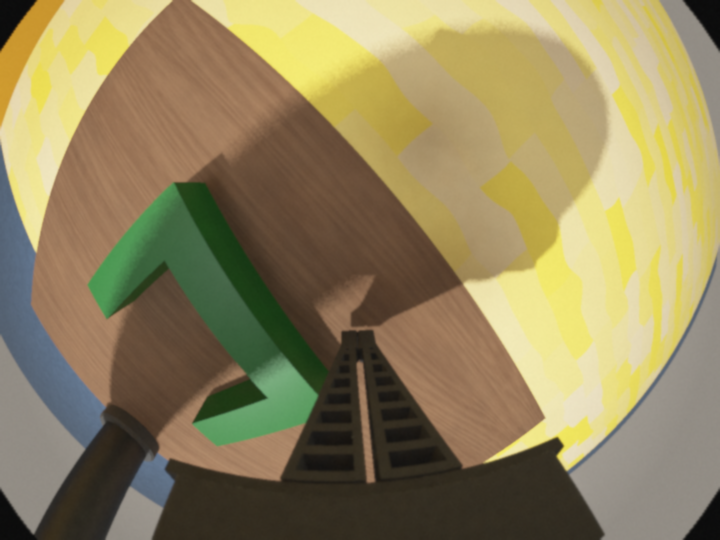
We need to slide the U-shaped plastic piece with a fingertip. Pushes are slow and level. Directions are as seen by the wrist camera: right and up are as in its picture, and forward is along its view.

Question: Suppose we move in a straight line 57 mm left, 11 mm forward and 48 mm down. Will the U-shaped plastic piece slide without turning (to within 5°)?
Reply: No.

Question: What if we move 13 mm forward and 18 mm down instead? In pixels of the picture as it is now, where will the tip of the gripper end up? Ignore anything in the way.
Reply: (357, 357)

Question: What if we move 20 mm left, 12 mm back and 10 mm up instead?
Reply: (320, 325)

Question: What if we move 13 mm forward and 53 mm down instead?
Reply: (357, 403)

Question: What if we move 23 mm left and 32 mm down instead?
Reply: (321, 383)

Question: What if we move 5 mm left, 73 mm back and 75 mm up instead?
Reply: (340, 165)

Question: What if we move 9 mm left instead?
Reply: (341, 337)
